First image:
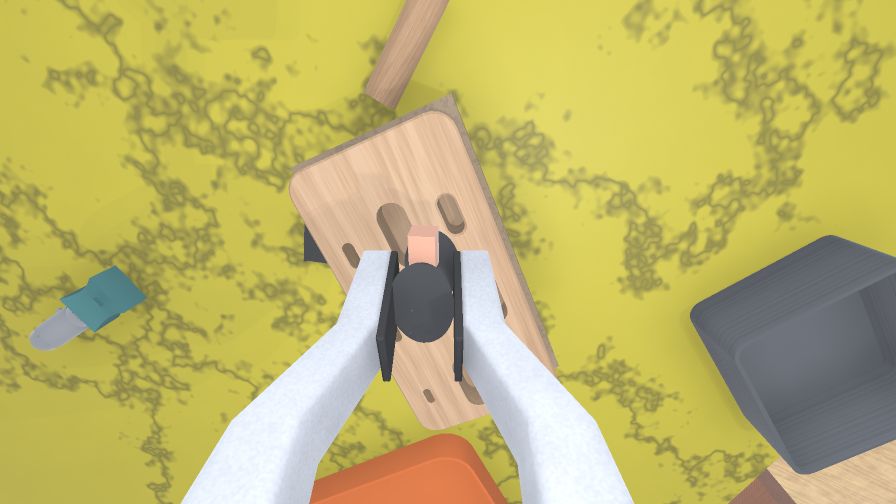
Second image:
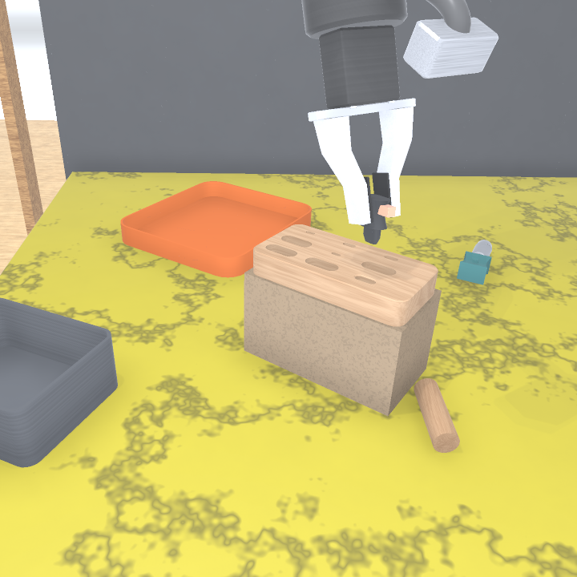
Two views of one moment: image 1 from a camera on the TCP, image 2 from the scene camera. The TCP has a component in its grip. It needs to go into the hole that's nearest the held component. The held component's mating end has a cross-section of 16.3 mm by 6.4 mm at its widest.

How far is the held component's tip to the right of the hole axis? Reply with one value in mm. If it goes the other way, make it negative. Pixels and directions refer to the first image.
-4

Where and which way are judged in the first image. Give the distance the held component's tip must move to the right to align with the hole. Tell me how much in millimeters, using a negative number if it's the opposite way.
4

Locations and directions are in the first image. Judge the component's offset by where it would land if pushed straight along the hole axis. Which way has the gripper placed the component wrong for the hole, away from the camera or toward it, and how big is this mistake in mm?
Away from the camera, 4 mm.

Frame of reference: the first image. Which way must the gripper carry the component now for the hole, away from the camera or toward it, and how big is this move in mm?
Toward the camera, 4 mm.

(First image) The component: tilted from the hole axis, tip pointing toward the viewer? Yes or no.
yes

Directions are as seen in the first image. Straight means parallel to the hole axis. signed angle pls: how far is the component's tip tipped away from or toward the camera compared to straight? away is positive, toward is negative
-7°

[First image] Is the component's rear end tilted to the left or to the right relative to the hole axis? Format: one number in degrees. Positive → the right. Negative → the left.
-4

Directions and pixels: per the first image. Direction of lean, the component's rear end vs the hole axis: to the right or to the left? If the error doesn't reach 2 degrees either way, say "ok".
left

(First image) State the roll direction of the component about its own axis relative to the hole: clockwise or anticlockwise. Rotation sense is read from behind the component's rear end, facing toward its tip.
clockwise

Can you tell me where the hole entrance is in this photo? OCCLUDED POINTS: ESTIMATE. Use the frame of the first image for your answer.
(451,215)

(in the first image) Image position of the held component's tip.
(437,247)

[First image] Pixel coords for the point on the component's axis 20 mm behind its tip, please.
(429,277)

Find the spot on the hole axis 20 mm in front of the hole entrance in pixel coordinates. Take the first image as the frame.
(450,229)

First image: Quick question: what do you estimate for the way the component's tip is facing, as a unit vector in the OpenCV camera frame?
[0.10, -0.48, 0.87]

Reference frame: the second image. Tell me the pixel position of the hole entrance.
(365,279)

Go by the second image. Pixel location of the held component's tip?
(370,242)

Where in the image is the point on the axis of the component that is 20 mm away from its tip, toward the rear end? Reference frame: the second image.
(373,216)

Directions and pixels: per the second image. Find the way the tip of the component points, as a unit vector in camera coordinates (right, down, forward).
[-0.04, 0.93, 0.37]

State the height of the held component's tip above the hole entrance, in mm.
29

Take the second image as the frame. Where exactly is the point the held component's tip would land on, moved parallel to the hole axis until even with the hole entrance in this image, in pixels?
(366,275)

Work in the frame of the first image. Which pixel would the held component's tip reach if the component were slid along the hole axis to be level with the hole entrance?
(440,223)
